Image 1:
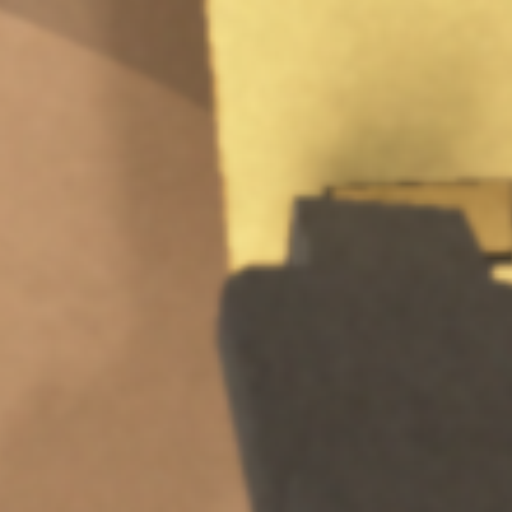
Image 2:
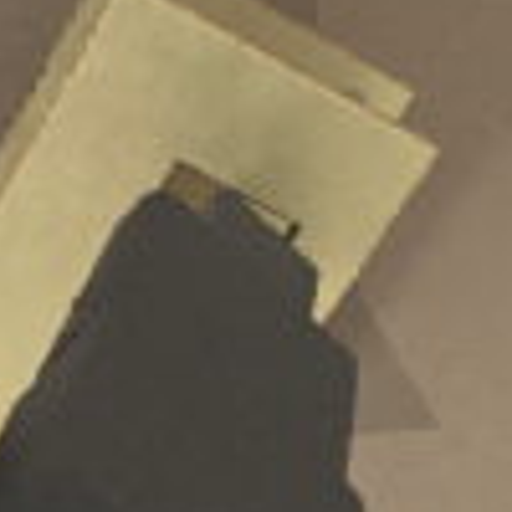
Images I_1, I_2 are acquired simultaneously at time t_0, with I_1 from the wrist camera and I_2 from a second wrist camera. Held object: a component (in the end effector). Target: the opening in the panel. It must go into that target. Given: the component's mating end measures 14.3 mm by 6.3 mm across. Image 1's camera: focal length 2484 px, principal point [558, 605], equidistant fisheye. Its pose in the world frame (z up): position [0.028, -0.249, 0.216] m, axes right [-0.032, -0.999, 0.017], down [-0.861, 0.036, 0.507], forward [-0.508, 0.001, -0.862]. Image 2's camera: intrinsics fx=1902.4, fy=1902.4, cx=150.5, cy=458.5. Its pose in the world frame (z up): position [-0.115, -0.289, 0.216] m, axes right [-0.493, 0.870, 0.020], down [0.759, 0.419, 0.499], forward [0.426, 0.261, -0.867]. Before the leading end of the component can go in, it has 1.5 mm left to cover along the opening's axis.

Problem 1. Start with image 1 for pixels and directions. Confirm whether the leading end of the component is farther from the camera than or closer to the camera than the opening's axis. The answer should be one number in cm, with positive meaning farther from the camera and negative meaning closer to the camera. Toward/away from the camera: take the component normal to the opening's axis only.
0.06
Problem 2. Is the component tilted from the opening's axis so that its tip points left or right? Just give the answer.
left
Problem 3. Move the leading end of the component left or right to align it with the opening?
right
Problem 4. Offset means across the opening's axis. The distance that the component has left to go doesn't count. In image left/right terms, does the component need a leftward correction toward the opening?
No
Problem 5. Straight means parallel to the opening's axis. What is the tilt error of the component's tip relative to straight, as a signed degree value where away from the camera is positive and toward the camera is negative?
+1.6°
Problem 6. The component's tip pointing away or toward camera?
away
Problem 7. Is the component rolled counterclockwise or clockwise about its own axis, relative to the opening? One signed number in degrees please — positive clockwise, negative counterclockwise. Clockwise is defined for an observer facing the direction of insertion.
11.6
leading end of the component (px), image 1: [372, 234]
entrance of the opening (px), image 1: [422, 227]
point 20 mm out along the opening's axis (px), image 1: [414, 324]
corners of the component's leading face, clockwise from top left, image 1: [296, 194], [457, 207], [446, 274], [287, 262]
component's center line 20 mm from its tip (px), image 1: [408, 329]
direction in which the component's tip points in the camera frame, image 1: [-0.20, -0.49, 0.85]
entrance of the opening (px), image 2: [221, 222]
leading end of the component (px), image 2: [254, 245]
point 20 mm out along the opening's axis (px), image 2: [232, 300]
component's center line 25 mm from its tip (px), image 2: [230, 324]
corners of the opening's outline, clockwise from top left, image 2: [178, 164], [297, 227], [263, 279], [146, 218]
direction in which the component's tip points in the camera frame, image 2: [0.14, -0.41, 0.90]
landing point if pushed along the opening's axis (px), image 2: [253, 240]
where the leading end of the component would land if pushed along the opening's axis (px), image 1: [373, 228]
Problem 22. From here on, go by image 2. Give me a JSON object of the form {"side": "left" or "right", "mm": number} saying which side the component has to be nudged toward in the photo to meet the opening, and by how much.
{"side": "left", "mm": 3.2}
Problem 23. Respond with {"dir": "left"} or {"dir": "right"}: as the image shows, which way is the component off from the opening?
{"dir": "right"}
